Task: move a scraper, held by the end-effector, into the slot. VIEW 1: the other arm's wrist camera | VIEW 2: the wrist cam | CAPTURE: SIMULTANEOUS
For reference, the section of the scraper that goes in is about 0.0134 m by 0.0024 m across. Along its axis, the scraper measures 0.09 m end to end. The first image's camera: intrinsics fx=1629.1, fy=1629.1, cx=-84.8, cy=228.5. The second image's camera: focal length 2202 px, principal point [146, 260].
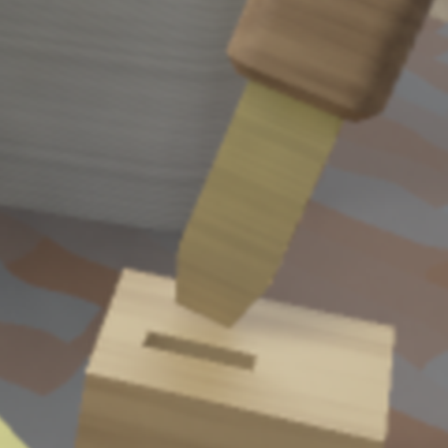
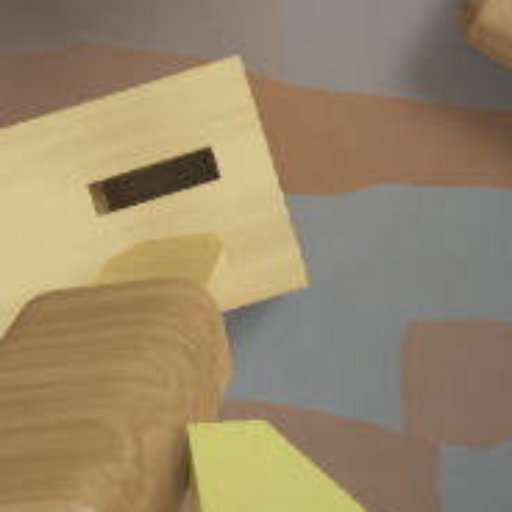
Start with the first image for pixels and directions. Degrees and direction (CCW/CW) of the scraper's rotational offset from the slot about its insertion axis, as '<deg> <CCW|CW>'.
9 CW
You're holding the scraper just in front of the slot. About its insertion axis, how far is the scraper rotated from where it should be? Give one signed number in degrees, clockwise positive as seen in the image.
+9°
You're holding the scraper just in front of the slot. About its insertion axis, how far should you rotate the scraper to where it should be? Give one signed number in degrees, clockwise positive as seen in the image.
-9°
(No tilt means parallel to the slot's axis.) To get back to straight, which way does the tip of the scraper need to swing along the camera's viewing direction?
Away from the camera
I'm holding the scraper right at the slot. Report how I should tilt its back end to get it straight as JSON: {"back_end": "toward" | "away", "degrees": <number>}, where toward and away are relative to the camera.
{"back_end": "toward", "degrees": 13}
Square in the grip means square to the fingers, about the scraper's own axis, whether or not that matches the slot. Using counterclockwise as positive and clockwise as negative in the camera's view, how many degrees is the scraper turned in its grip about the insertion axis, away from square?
+8°
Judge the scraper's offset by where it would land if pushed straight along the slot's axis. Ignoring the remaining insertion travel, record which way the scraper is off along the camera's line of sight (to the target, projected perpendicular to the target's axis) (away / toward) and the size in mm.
Away, 7 mm
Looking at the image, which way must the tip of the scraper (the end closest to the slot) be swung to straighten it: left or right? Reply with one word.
right
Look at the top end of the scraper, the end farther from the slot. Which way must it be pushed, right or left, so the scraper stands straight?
Left
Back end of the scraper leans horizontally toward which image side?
Right
